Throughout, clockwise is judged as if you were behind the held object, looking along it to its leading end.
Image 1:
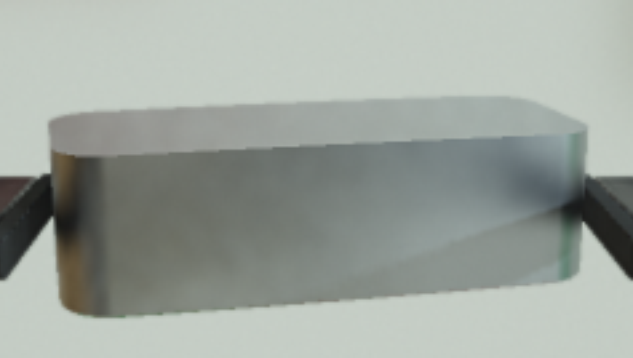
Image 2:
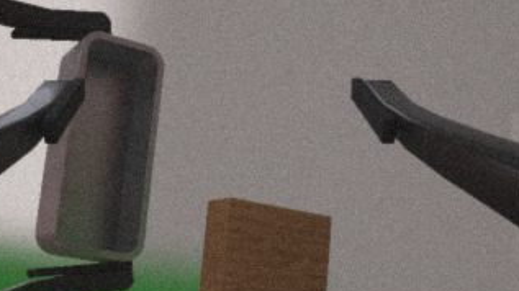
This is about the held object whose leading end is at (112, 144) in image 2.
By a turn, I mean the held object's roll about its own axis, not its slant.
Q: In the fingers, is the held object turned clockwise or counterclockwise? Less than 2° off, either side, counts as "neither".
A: counterclockwise
